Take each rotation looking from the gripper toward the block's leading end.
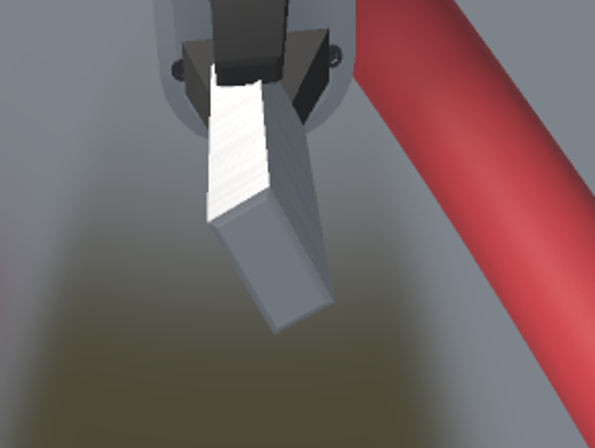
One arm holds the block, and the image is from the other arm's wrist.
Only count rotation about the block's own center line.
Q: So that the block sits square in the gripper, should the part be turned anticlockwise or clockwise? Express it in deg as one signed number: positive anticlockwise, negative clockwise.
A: 26
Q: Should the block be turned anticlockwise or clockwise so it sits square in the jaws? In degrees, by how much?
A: 26° anticlockwise
